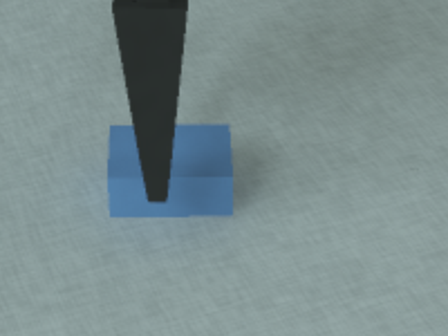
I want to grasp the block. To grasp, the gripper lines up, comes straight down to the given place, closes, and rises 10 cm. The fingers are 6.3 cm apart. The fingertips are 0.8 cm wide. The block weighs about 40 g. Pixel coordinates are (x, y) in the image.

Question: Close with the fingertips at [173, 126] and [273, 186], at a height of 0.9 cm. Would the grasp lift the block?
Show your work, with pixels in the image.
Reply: Way in: clear.
The fingers overlap it by 1.3 cm from their tips.
They meet a corner or a slope.
That's too steep for friction to hold.
Answer: No.
